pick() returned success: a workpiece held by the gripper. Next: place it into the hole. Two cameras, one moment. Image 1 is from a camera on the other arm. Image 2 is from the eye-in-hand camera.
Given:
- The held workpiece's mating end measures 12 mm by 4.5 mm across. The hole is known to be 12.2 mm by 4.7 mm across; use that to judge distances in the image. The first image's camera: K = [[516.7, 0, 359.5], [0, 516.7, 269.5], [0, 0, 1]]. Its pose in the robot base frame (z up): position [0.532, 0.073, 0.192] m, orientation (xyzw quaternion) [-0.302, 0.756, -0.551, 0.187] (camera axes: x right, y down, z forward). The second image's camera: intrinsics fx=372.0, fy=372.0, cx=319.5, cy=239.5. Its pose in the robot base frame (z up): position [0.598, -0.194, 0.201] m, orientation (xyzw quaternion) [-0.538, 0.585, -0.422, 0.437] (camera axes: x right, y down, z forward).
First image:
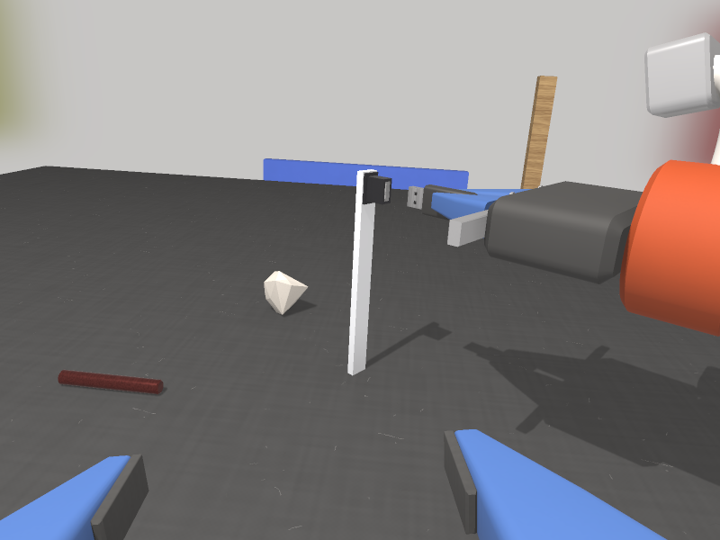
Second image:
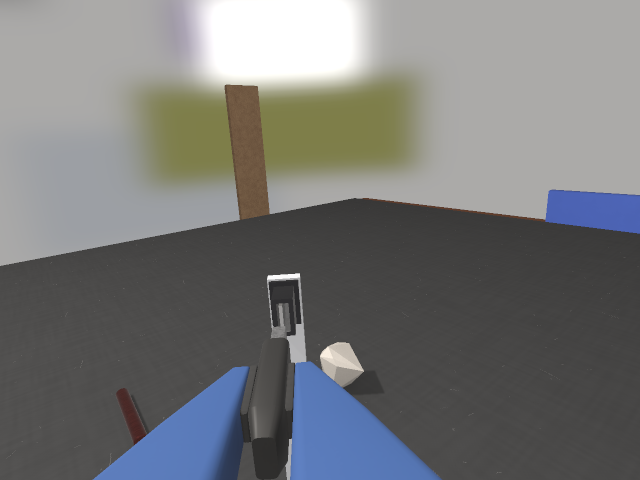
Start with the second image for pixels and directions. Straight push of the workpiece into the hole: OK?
Yes. It's lined up and straight, so push it straight in.
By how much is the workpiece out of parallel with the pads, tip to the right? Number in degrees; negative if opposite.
1
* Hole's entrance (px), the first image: [387, 191]
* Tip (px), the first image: [409, 196]
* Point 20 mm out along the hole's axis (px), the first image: [413, 196]
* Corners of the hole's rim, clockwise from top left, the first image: [385, 181], [390, 181], [388, 200], [384, 201]
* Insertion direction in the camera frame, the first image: [-0.75, -0.25, 0.61]
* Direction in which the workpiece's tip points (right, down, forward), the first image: [-0.74, -0.26, 0.62]
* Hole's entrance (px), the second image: [283, 317]
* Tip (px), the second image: [280, 342]
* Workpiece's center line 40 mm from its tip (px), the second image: [269, 430]
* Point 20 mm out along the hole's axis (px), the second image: [280, 345]
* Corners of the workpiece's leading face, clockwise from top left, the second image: [272, 326], [285, 325], [288, 356], [275, 357]
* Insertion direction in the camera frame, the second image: [-0.04, -0.26, 0.96]
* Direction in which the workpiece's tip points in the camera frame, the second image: [-0.03, -0.27, 0.96]
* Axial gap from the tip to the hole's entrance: 17.6 mm
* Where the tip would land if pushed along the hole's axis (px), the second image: [283, 318]
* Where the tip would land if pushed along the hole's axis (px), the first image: [387, 191]
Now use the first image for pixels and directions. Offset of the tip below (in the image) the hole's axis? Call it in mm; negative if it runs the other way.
0.1
